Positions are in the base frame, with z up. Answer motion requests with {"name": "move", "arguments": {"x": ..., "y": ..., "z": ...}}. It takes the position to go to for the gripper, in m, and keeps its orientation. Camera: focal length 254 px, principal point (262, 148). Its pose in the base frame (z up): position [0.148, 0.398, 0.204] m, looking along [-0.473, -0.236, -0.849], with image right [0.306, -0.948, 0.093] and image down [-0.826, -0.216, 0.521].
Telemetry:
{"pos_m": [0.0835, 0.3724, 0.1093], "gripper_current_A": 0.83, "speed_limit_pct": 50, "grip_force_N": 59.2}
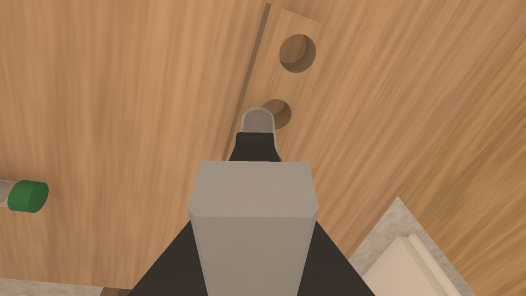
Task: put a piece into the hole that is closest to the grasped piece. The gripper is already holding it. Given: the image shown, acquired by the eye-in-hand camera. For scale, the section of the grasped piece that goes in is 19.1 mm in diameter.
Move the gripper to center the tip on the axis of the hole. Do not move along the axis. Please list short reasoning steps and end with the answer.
Now at [0.0835, 0.3724, 0.1093]
Move by [0.0024, -0.0114, 0.0000]
x: 0.0835 + 0.0024 = 0.0859
y: 0.3724 - 0.0114 = 0.3610
z: 0.1093 + 0.0000 = 0.1093
Final answer: {"name": "move", "arguments": {"x": 0.0859, "y": 0.3610, "z": 0.1093}}

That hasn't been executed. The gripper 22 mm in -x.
{"name": "move", "arguments": {"x": 0.0615, "y": 0.3724, "z": 0.1093}}
